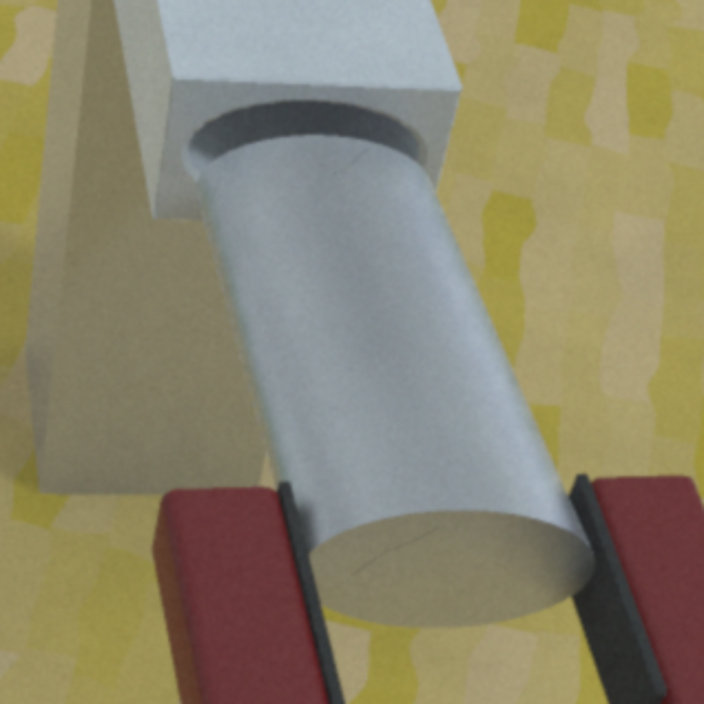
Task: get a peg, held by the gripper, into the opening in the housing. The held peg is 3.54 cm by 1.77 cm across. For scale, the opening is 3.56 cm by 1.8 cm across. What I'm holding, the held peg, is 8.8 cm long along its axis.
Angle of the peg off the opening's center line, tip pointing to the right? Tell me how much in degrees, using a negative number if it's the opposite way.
-2
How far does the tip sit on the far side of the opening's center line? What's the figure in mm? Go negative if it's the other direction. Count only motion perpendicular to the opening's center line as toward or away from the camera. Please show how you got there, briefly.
Tip at (314, 189), opening at (305, 155)
Gap along the axis ≈ 8.5 mm
Pushed straight in, it lands at (305, 155)
Its miss has a component of 0.0 px further from the camera
Scale that way ≈ 5.43 px/mm
Offset = 0.0 / 5.43 = 0.0 mm
Answer: 0.0
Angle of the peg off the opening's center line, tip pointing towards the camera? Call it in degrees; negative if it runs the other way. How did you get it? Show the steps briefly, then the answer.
If it were straight, the peg would be seen about 37° from end-on
It's seen about 32° from end-on
Its tail end leans 37 - 32 = 5° nearer to the camera, so its tip points further from the camera
Answer: -5
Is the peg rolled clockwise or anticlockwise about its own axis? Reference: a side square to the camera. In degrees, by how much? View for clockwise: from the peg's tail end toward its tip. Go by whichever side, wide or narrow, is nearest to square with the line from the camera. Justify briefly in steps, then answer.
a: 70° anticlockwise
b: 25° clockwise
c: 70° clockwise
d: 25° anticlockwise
Across its tip, its midline runs from (198, 185) to (428, 192)
Square to the camera, that would run from (204, 229) to (426, 148)
So it's rolled about 25° clockwise
Answer: b
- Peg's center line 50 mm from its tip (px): (383, 384)
